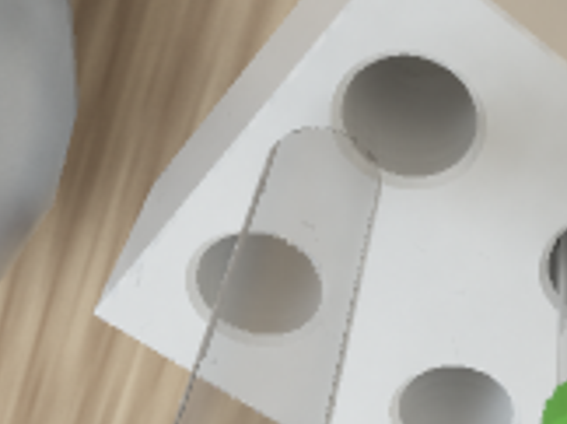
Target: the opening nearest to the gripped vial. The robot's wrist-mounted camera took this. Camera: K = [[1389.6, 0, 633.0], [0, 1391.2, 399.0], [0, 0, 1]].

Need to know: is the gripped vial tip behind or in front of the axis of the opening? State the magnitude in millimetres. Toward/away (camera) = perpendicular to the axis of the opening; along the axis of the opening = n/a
5.4 mm behind
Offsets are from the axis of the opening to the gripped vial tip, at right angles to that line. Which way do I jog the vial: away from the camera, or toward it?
toward
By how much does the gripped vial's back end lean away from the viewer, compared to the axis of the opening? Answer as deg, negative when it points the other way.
0
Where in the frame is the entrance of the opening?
[408, 122]
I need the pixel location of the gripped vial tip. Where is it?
[324, 175]
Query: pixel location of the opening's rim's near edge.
[424, 62]
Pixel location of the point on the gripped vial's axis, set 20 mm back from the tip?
[299, 263]
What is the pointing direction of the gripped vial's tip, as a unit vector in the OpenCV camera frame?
[-0.03, -0.64, 0.77]
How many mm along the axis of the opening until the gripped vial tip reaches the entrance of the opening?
9.4 mm
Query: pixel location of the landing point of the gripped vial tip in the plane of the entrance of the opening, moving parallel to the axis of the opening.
[334, 139]
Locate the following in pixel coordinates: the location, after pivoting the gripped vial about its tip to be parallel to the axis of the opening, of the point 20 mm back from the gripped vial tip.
[299, 262]
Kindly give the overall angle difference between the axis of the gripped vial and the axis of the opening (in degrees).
0
